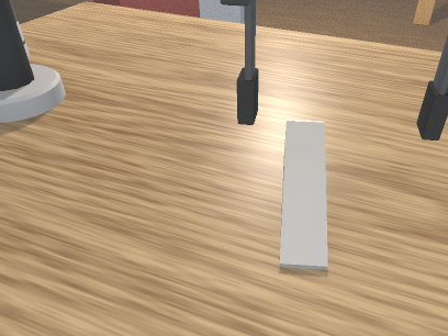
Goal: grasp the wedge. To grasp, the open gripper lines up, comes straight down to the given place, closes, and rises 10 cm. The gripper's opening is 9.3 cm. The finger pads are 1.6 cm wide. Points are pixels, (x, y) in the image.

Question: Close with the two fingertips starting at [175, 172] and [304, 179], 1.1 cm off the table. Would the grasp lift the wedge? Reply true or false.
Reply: false
